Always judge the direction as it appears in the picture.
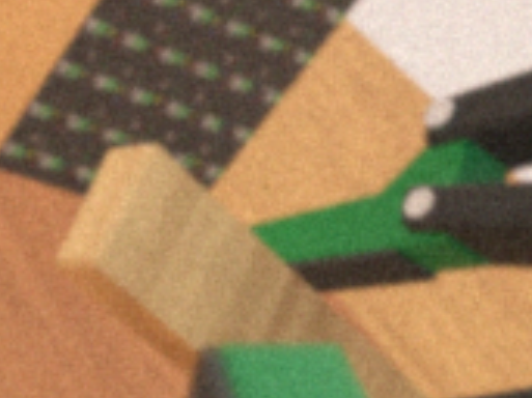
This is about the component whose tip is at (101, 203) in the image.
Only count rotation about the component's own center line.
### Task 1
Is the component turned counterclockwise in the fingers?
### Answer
no
